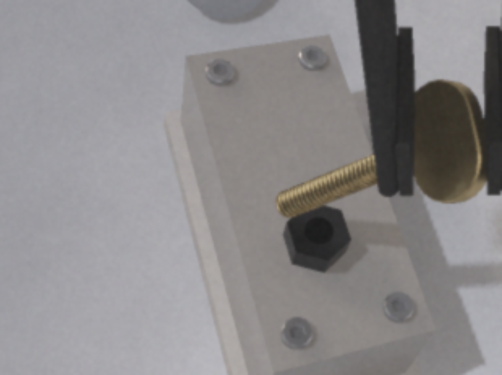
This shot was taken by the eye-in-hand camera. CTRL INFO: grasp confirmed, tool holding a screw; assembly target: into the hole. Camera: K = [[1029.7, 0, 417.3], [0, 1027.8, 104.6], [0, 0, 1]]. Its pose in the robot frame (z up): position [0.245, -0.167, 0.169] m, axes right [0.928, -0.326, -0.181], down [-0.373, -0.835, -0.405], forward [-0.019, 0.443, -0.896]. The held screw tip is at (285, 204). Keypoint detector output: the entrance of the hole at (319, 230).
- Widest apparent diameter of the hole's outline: 30 px
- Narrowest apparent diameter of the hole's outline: 27 px
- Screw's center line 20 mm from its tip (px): (366, 172)
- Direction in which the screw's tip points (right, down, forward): [-0.74, 0.32, 0.59]
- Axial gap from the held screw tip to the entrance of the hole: 4.2 mm
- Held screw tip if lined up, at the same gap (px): (322, 220)
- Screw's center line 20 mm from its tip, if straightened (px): (300, 148)
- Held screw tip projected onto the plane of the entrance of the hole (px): (282, 215)
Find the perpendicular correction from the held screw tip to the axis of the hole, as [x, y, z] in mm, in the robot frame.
[5.0, -4.4, -2.3]
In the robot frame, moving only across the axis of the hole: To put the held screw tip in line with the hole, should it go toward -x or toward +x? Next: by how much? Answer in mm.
5.0 mm +x
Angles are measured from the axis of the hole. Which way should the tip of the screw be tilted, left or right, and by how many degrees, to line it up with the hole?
Right, 34 degrees
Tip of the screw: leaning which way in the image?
Left
